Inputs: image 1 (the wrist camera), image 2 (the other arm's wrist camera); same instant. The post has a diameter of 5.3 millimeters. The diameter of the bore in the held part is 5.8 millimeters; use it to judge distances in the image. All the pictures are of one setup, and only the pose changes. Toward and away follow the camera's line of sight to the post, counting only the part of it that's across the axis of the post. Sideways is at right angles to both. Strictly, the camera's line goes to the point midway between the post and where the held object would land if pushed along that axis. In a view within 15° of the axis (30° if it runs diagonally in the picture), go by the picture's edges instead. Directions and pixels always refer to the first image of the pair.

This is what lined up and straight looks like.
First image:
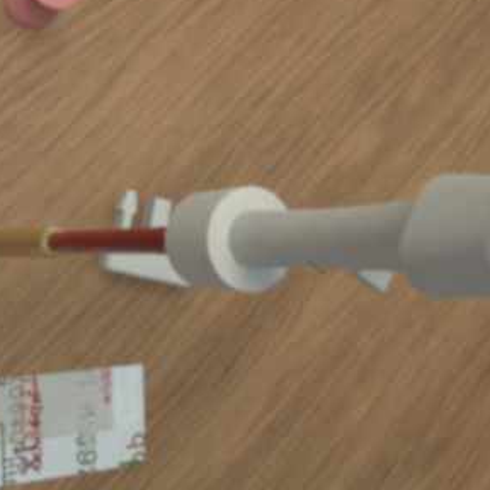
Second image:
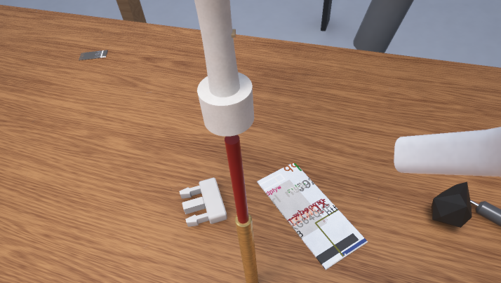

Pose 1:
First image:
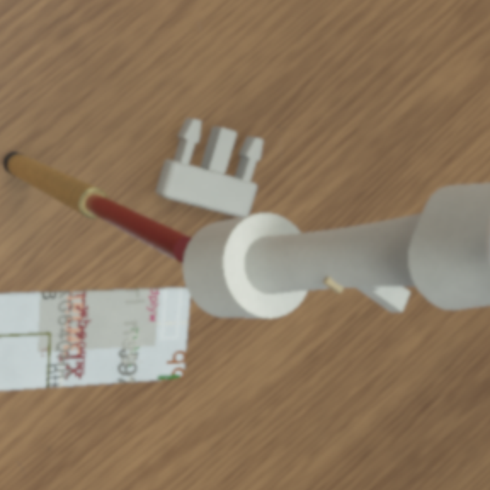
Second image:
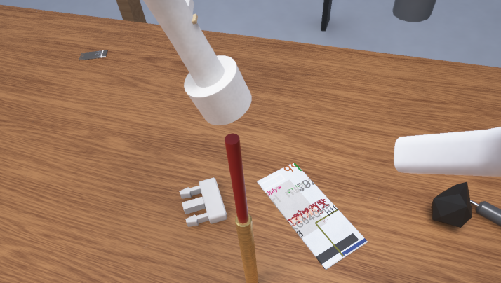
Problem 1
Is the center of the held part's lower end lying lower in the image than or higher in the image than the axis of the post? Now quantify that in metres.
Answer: 0.0000 m
